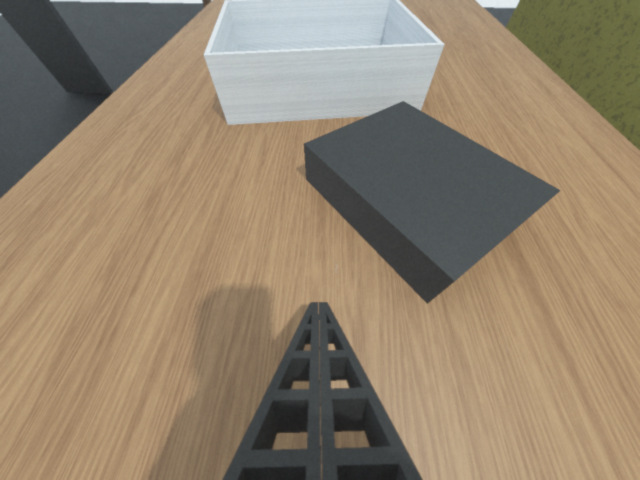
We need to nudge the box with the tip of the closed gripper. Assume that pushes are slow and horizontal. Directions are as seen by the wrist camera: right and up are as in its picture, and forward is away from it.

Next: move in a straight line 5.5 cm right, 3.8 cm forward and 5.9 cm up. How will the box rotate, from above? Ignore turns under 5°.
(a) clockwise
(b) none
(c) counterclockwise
b

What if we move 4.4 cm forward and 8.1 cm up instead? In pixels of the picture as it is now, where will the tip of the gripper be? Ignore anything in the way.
(319, 170)

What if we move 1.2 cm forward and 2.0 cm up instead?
(318, 264)
